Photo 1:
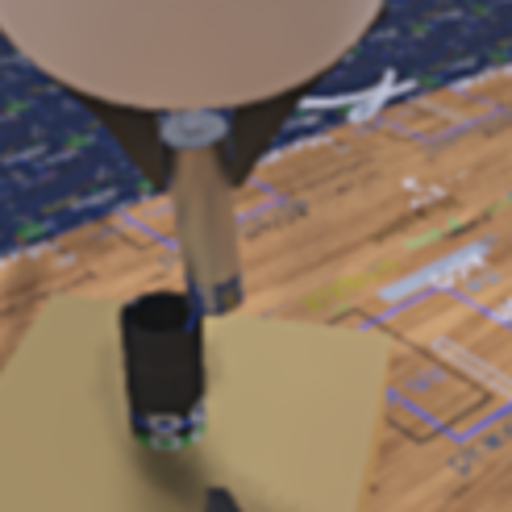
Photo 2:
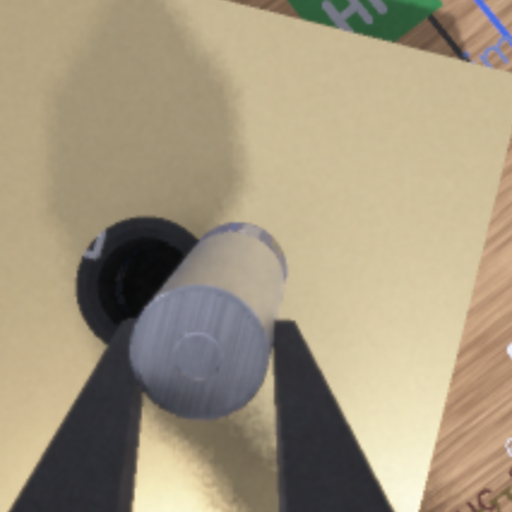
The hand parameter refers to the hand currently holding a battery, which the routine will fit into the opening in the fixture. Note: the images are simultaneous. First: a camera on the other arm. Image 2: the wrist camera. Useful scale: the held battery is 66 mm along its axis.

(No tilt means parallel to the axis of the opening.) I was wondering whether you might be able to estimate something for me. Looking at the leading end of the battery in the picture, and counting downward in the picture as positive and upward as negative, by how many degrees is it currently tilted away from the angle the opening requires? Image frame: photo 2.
-11°
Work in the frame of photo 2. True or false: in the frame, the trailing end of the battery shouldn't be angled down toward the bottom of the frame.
True
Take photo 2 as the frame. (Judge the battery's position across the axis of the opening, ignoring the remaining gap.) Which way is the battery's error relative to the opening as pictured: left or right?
Right
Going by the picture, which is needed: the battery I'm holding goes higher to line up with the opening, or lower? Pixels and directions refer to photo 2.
lower
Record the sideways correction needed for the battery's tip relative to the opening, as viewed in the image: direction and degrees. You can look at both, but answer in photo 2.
Left, 4°
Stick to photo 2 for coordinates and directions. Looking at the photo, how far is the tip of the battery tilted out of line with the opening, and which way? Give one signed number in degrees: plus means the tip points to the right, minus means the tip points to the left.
4°
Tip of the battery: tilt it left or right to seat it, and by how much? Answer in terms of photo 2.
Left by 4°
